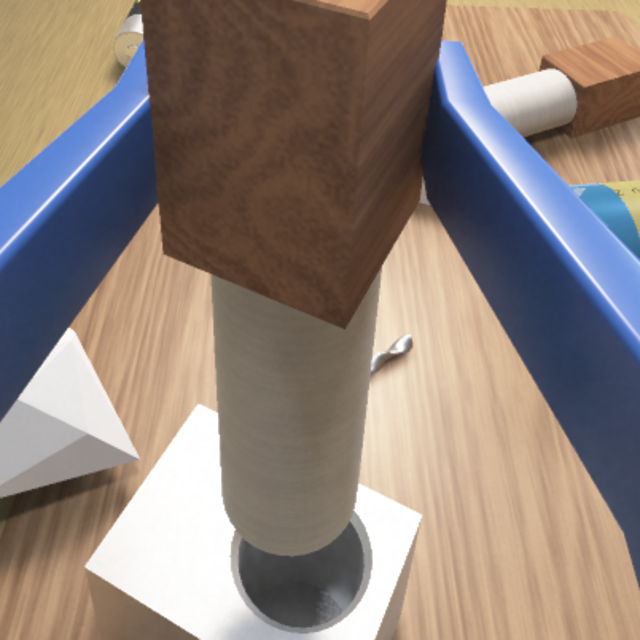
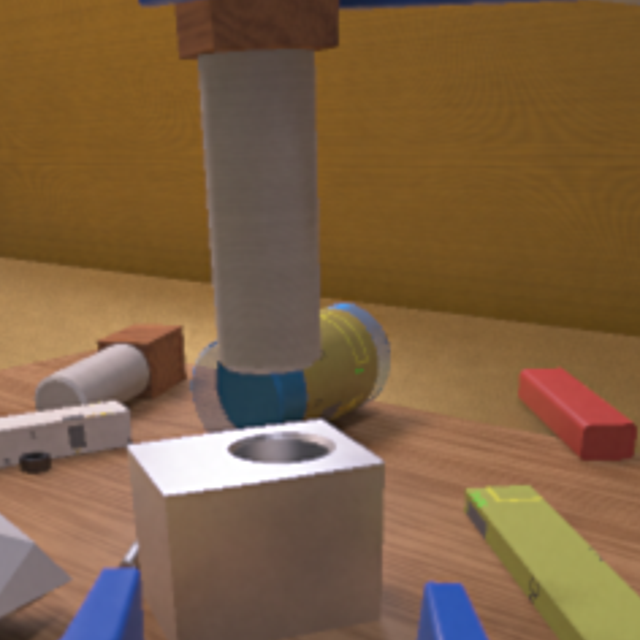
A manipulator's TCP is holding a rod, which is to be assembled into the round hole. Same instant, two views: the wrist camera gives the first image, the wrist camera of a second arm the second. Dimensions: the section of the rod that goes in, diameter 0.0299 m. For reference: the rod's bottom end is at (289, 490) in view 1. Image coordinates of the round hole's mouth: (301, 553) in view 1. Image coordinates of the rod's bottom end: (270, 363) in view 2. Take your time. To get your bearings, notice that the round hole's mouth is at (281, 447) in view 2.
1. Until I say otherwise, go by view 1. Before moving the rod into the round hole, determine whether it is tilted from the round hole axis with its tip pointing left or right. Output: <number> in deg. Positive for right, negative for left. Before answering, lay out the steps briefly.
Tip at (289, 490)
50 mm back along its center line: (293, 339)
If it were straight, that would be at (296, 341)
The difference has a component of 2.5 px left
At about 5.33 px/mm, that's 2.5 / 5.33 = 0.5 mm
Its rear end leans asin(0.5 / 50) = 1° that way, so its tip points right
Answer: 1
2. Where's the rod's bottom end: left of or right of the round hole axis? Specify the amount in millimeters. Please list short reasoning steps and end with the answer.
Tip at (289, 490), round hole at (301, 553)
Gap along the axis ≈ 26.1 mm
Pushed straight in, it lands at (286, 552)
Its miss has a component of 15.0 px left
Scale that way ≈ 4.2 px/mm
Offset = 15.0 / 4.2 = 3.6 mm
Answer: left, 3.6 mm
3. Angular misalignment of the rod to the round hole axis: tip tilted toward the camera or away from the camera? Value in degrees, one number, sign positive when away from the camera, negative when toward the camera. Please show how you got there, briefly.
Tip at (289, 490)
50 mm back along its center line: (293, 339)
If it were straight, that would be at (296, 341)
The difference has a component of 2.3 px away from the camera
At about 4.36 px/mm, that's 2.3 / 4.36 = 0.5 mm
Its rear end leans asin(0.5 / 50) = 1° that way, so its tip points toward the camera
Answer: -1
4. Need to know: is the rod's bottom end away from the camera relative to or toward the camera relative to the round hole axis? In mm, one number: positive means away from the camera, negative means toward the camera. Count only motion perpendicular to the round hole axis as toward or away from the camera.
0.0
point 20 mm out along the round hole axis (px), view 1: (304, 507)
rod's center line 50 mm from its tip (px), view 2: (261, 174)
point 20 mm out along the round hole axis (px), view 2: (279, 382)
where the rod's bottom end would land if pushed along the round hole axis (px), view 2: (272, 450)
